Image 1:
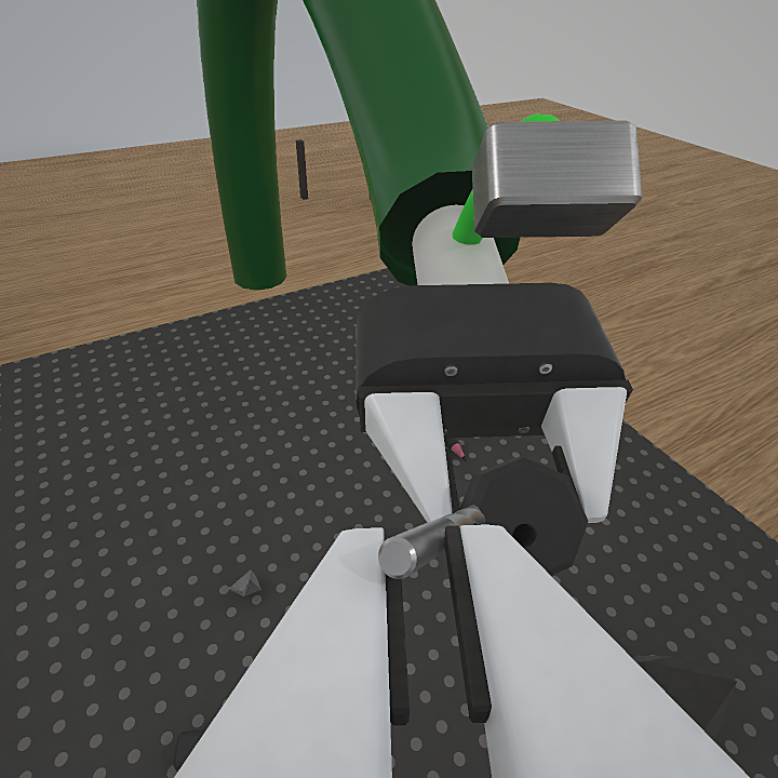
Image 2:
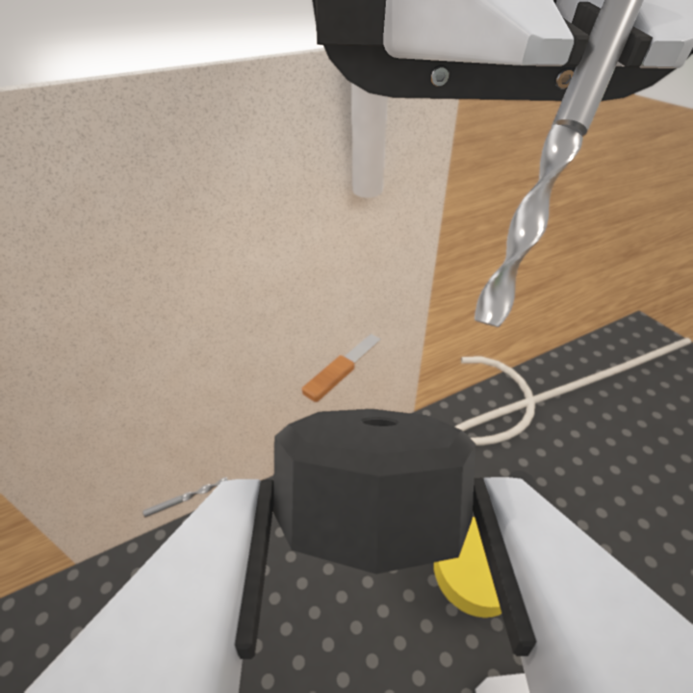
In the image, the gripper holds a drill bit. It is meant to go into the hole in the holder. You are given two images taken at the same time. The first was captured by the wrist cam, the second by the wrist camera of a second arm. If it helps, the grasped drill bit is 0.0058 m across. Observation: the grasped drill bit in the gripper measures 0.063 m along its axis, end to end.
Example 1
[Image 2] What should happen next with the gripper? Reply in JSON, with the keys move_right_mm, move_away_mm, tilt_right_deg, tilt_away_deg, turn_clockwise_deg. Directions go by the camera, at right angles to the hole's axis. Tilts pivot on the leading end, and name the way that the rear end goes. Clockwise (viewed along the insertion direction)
{"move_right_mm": -18.4, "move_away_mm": 4.2, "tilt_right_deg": -20, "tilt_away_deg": -5, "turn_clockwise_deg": 0}
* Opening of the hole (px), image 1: (524, 535)
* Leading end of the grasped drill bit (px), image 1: (477, 515)
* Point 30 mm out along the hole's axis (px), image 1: (560, 552)
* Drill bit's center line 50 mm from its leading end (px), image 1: (422, 544)
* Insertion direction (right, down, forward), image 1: [0.01, 0.17, 0.99]
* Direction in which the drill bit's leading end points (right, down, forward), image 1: [0.36, 0.14, 0.92]
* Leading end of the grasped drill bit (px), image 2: (486, 323)
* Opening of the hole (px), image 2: (379, 421)
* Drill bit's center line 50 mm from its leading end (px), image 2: (604, 46)
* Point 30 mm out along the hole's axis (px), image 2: (384, 265)
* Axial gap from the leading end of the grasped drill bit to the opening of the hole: 19.6 mm
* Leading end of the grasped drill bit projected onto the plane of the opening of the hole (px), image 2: (481, 434)
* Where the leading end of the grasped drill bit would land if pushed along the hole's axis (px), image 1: (465, 509)
